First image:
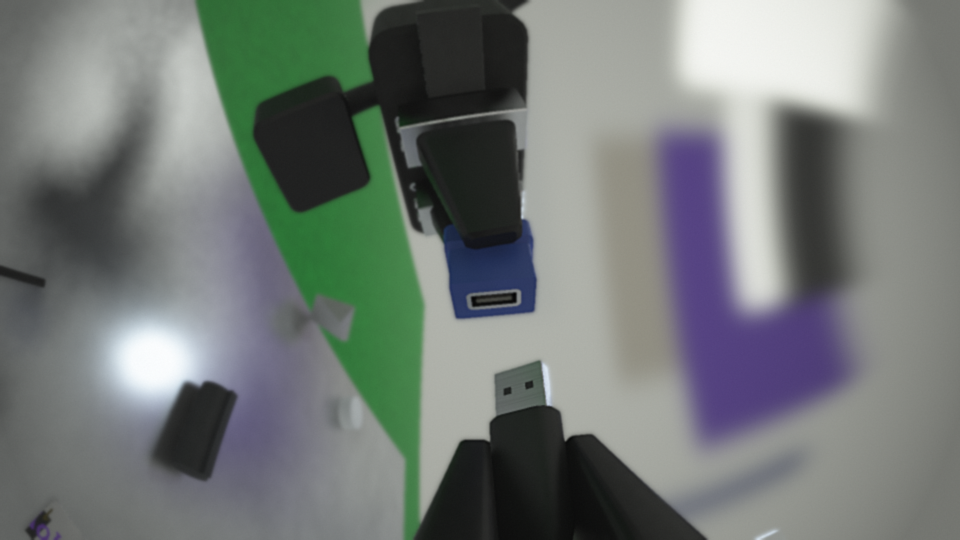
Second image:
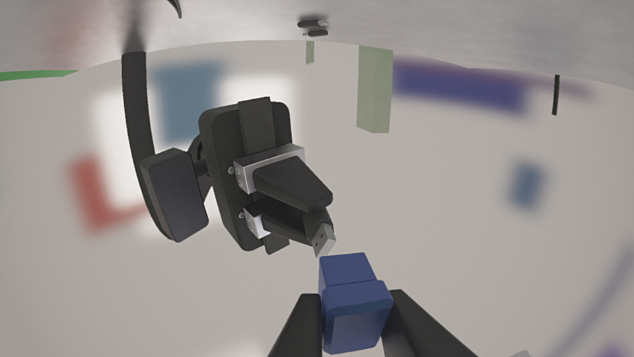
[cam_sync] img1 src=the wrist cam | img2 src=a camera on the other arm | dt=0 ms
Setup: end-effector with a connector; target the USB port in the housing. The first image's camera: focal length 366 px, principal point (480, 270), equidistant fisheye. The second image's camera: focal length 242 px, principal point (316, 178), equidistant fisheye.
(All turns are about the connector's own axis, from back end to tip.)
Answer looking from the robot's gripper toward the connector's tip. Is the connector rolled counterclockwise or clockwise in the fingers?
counterclockwise
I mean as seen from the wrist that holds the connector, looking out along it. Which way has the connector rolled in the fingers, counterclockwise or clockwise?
counterclockwise
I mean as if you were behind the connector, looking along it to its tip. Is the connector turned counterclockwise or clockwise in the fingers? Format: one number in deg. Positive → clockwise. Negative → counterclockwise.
-30
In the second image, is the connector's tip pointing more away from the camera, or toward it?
toward
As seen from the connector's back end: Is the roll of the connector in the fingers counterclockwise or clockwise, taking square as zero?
counterclockwise
